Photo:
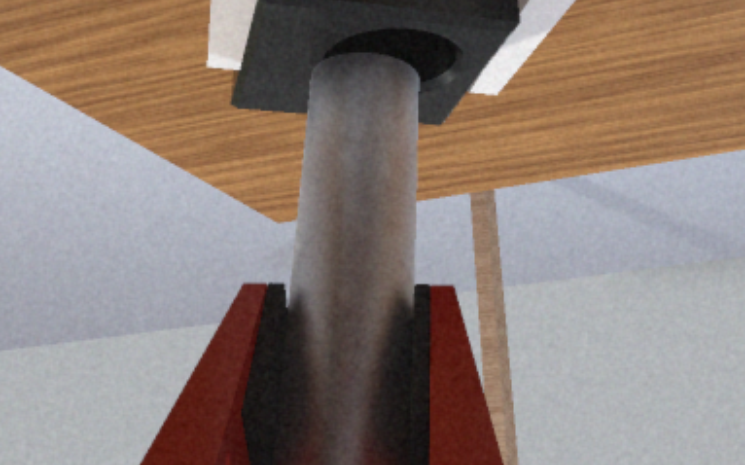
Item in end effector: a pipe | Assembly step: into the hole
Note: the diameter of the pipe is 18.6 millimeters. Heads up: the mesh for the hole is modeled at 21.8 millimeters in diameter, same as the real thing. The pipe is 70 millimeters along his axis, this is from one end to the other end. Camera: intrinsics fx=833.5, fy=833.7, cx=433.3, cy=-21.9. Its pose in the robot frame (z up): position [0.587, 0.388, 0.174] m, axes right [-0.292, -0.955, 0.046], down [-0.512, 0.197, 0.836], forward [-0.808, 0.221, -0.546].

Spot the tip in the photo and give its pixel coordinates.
(365, 78)
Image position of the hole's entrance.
(393, 64)
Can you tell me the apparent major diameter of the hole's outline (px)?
127 px
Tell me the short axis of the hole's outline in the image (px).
60 px
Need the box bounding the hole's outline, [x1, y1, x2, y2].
[330, 32, 457, 93]
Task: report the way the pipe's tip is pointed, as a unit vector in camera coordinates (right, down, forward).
[0.01, -0.83, 0.56]
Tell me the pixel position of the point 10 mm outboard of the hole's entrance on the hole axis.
(395, 118)
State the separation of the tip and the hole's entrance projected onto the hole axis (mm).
0.7 mm
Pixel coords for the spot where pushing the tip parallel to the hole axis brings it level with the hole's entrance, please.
(365, 74)
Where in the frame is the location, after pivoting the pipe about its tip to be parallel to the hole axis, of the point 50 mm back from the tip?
(367, 397)
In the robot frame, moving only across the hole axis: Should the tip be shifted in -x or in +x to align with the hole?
+x
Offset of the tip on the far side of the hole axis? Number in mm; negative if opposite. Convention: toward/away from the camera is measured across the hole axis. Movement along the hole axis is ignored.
3.4
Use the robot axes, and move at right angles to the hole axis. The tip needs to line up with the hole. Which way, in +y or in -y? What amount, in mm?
-y, 5.8 mm
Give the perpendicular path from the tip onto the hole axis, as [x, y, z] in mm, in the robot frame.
[1.6, -5.8, -0.1]
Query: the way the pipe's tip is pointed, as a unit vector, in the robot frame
[-0.03, -0.05, -1.00]
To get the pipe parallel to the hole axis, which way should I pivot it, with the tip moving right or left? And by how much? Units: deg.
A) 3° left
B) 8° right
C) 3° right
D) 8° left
A
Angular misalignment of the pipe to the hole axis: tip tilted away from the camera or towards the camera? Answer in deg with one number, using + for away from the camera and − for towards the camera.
0
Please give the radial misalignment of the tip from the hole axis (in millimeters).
6.0 mm
